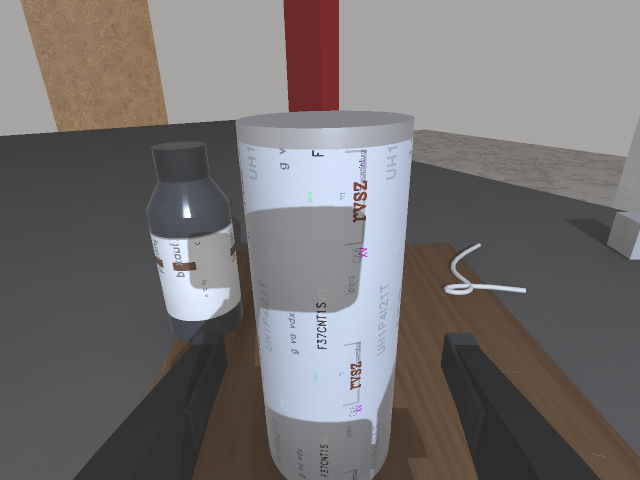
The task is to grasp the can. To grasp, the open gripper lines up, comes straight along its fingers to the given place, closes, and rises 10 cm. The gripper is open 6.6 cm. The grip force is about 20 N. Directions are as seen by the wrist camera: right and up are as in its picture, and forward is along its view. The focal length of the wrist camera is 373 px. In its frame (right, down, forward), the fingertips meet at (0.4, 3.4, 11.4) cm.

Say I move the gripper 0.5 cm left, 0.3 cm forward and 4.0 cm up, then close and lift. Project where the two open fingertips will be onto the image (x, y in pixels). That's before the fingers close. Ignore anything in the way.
(213, 219) and (422, 217)

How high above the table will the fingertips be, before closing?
10.5 cm

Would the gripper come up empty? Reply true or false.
false

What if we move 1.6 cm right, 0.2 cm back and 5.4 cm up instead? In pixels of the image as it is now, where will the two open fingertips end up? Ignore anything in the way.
(276, 173) and (497, 170)

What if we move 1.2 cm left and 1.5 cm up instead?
(188, 299) and (403, 298)

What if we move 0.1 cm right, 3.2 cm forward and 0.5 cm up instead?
(247, 314) and (416, 314)

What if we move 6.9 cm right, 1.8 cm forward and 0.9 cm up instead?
(432, 308) and (622, 308)

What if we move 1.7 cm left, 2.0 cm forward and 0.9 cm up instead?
(193, 306) and (376, 306)

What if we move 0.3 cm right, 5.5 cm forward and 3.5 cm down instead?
(262, 391) and (408, 392)
